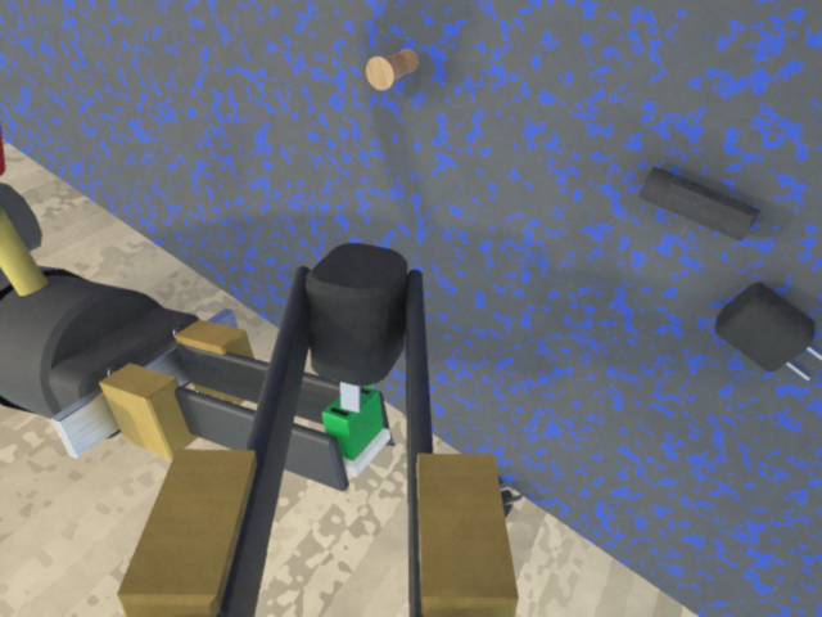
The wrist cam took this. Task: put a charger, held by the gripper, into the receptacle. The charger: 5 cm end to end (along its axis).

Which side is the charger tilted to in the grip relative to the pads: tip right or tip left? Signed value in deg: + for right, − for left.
0

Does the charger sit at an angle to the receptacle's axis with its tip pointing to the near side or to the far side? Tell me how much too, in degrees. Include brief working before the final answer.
Tip at [358, 398]
30 mm back along its center line: [358, 321]
If it were straight, that would be at [347, 320]
The difference has a component of 2.0 px to the near side
At about 1.7 px/mm, that's 2.0 / 1.7 = 1.2 mm
Its rear end leans asin(1.2 / 30) = 2° that way, so its tip points to the far side
Answer: 2 deg to the far side

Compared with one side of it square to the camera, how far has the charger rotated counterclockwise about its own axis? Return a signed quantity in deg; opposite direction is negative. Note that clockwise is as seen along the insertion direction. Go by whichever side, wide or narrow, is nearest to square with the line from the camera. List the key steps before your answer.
Across its tip, its midline runs from [350, 395] to [367, 400]
Square to the camera, that would run from [349, 398] to [368, 397]
So it's rolled about 24° clockwise
Answer: -24

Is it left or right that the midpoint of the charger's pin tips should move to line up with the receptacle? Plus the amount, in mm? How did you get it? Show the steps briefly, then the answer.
Tip at [358, 398], receptacle at [350, 400]
Gap along the axis ≈ 3.6 mm
Pushed straight in, it lands at [360, 406]
Its miss has a component of 8.3 px right
Scale that way ≈ 3.01 px/mm
Offset = 8.3 / 3.01 = 2.8 mm
Answer: 2.8 mm left

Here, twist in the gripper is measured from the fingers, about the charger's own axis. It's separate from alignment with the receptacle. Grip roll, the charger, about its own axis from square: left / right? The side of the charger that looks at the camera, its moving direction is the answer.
Left

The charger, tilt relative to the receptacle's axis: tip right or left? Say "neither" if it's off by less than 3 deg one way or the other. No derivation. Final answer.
Left

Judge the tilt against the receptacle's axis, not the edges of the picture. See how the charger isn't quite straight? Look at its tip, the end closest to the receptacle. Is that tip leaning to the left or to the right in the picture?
Left

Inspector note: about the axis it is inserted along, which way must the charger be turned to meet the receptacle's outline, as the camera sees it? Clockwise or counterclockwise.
clockwise

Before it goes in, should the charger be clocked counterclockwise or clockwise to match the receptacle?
clockwise

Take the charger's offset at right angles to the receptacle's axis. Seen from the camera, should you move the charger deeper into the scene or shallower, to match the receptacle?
Deeper

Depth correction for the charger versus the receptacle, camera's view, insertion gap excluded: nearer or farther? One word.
farther
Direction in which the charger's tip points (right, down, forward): [-0.04, 0.85, 0.53]
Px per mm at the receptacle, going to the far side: 1.8
